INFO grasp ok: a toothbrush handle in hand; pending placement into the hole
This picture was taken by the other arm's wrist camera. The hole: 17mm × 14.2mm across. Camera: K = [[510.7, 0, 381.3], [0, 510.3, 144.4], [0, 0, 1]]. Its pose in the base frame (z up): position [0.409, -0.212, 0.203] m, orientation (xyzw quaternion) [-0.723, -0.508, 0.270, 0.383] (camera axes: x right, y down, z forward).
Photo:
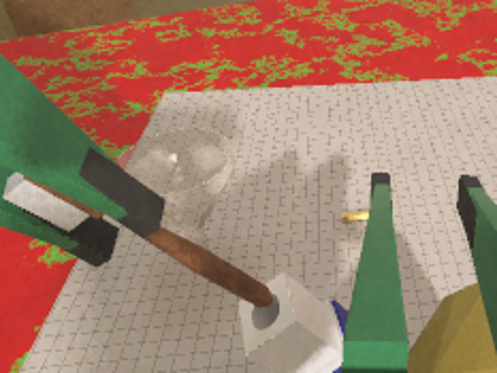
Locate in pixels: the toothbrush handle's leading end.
[268, 299]
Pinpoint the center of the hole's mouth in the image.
[265, 311]
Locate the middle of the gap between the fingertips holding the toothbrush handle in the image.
[131, 233]
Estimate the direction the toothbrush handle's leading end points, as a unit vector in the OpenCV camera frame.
[0.48, 0.57, 0.67]
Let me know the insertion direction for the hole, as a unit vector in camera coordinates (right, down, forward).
[0.45, 0.63, 0.63]
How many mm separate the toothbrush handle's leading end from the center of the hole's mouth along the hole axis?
5.7 mm
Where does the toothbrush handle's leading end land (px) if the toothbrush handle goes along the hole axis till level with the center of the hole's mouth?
[275, 305]
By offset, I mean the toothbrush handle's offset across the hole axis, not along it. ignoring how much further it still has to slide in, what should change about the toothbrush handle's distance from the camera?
make it farther
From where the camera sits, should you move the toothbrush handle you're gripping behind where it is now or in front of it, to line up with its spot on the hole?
Behind
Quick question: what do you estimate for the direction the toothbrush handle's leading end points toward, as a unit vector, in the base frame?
[-0.06, 0.53, -0.85]
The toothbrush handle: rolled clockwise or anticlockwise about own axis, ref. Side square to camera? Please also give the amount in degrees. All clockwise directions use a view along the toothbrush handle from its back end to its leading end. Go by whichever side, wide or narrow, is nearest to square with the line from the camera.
Hard to tell from this view: probably between 54.0° clockwise and 22.0° clockwise. I'd look again from closer, or from another side.
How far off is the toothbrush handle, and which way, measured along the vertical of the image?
4.3 mm toward the top
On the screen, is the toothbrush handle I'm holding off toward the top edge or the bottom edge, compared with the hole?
top
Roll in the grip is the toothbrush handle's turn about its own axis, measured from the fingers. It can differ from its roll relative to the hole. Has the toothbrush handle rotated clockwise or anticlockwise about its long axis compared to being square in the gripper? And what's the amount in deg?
Hard to tell from this view: probably between 7.0° clockwise and 25.0° anticlockwise. A closer look or another angle would help.
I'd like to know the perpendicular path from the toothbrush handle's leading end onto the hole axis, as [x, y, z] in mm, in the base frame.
[-0.7, -4.7, -2.6]
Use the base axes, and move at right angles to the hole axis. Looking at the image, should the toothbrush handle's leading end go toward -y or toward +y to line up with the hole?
-y
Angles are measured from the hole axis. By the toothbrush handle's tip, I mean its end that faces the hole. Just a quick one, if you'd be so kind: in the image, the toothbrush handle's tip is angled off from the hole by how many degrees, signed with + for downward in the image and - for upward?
-4.6°
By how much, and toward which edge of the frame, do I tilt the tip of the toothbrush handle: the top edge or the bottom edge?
4.6° toward the bottom edge
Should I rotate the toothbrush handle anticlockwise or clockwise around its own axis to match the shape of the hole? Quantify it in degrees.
Unclear from this view: probably between 18.0° clockwise and 13.0° anticlockwise. A closer look or another angle would help.
